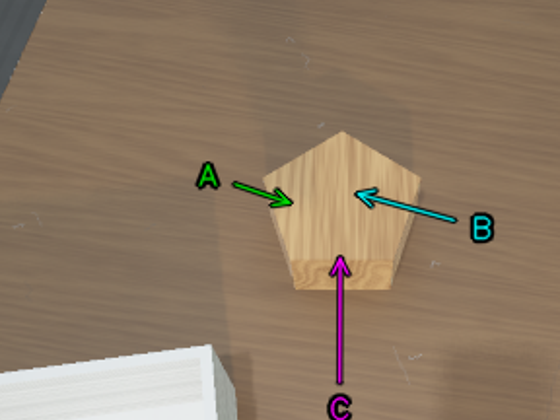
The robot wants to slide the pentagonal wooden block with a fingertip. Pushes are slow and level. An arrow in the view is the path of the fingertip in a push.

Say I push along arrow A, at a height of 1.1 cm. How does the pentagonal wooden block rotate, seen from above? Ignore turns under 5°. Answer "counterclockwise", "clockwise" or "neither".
neither
